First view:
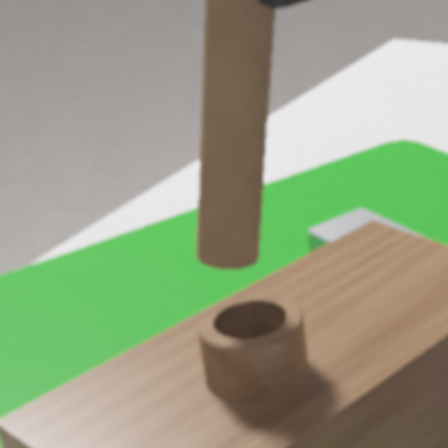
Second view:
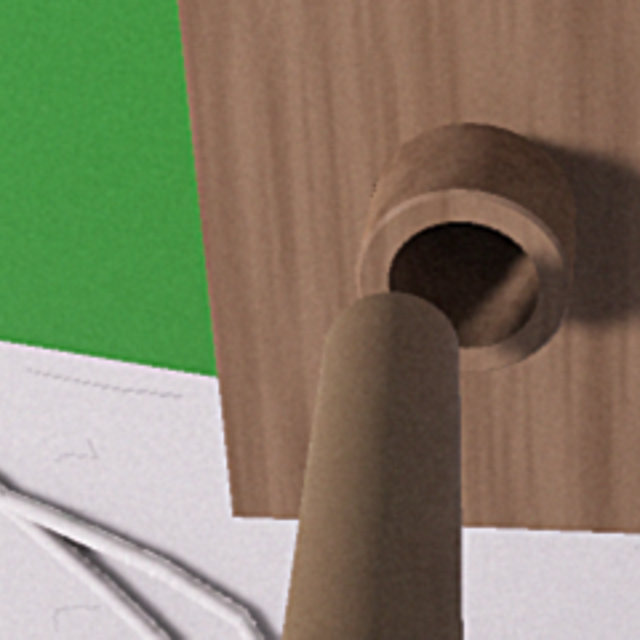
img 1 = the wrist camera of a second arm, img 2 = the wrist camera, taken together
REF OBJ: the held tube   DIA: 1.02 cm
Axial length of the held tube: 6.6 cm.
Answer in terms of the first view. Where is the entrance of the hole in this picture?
[250, 319]
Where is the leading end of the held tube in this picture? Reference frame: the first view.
[227, 256]
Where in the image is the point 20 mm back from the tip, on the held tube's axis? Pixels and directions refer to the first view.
[233, 140]
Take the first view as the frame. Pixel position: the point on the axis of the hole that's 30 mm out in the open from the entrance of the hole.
[226, 149]
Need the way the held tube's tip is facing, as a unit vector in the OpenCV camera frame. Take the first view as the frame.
[-0.13, 0.90, 0.42]
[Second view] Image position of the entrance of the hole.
[463, 285]
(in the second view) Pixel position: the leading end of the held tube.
[391, 354]
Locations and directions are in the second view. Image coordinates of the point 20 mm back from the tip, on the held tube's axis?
[381, 511]
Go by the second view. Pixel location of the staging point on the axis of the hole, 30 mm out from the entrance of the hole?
[425, 562]
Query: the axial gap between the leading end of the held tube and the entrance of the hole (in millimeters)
10 mm
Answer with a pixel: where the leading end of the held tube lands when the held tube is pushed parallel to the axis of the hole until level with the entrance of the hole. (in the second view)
[406, 276]
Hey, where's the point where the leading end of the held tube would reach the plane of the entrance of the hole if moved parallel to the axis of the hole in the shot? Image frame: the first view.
[235, 308]
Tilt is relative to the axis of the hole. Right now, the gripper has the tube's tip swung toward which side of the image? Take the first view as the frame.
Left
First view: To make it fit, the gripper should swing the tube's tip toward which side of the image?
Right
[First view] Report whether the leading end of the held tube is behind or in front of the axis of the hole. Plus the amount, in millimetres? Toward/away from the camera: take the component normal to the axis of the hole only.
Behind, 4 mm
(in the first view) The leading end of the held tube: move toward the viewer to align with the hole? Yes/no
Yes
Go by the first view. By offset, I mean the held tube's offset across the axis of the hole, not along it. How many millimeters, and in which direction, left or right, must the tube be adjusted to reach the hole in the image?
2 mm, right
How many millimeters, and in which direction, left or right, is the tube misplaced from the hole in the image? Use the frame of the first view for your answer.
2 mm, left
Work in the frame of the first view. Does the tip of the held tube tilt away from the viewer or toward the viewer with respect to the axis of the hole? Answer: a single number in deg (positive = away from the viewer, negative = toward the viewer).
-1.0
